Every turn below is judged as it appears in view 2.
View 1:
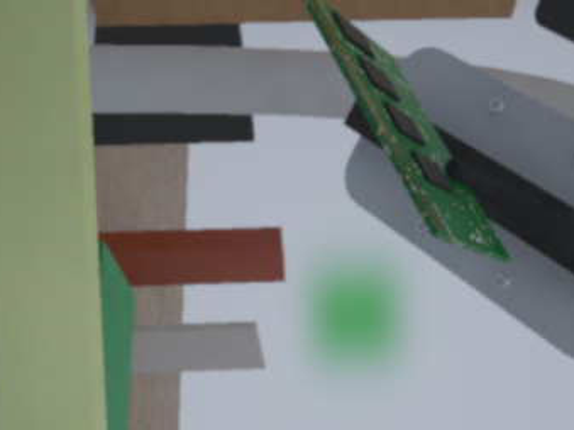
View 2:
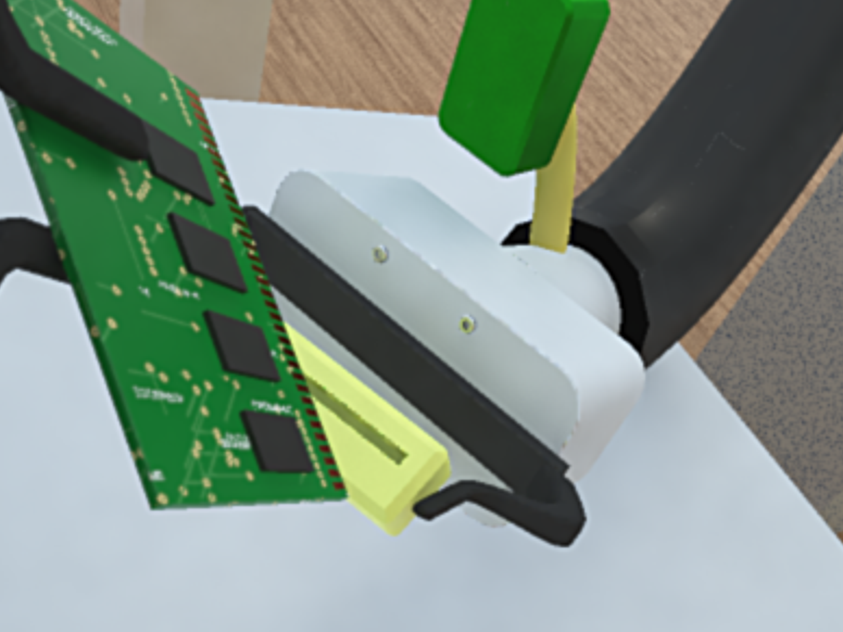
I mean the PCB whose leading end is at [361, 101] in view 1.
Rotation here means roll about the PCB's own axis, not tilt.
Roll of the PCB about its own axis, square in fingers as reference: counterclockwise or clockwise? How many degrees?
Counterclockwise, 23°
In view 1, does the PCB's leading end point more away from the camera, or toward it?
Toward
